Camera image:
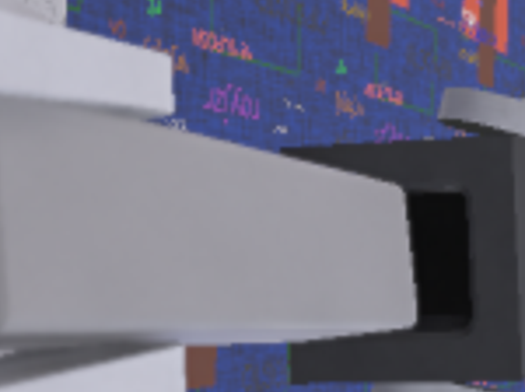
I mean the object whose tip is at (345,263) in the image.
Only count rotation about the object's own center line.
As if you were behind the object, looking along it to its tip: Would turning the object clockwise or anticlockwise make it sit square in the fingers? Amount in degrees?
6° clockwise
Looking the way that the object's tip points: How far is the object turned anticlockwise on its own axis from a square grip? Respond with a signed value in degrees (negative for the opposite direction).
6
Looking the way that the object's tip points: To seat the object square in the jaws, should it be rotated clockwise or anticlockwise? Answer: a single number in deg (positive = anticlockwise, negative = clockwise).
-6
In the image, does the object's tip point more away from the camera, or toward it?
away
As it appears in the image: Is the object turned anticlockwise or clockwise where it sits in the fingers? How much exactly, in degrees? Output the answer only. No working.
6° anticlockwise
